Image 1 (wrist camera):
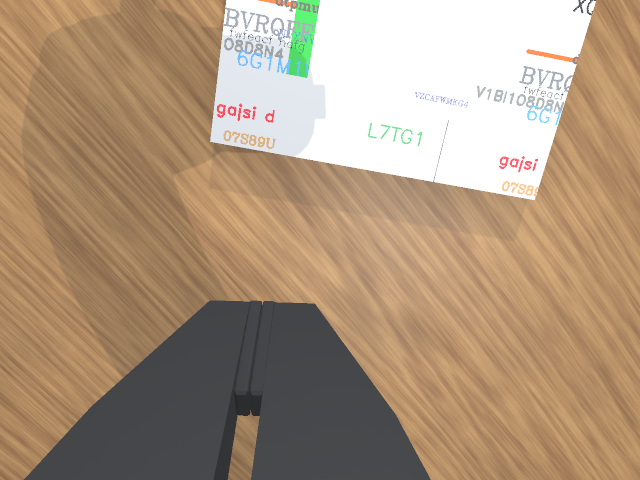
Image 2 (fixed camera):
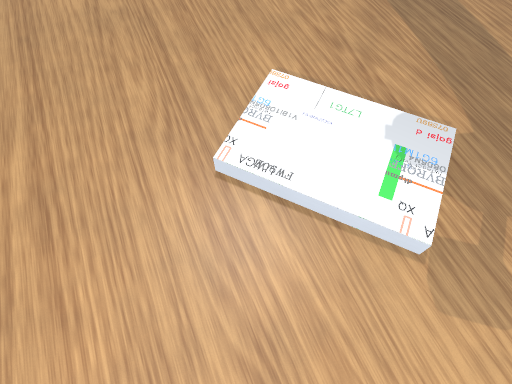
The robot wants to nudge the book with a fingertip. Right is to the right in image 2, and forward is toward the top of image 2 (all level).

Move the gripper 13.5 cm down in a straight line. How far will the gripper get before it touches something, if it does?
All the way
